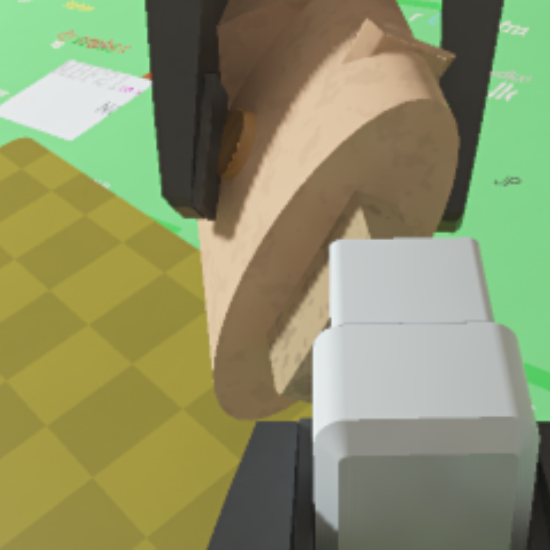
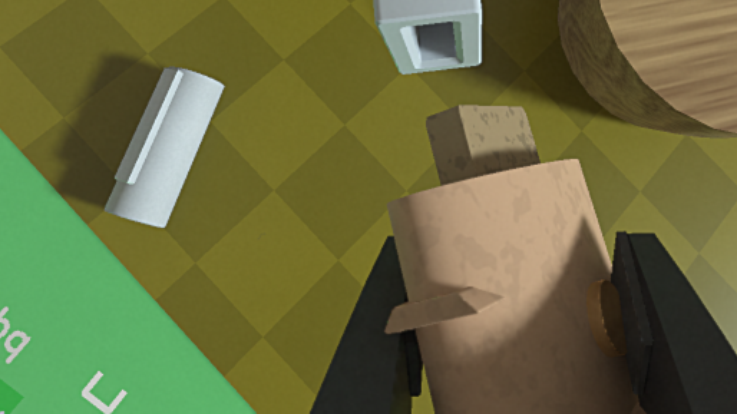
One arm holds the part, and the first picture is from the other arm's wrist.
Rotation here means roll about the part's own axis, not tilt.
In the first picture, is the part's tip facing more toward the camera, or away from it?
toward
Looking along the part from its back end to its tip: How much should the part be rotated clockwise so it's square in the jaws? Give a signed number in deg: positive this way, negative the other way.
28
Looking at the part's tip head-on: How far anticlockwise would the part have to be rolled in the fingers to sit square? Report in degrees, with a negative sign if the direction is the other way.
28
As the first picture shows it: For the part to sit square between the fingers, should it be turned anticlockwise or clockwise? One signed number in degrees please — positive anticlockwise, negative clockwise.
28
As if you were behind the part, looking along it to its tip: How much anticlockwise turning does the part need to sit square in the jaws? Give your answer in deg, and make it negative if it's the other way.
-28
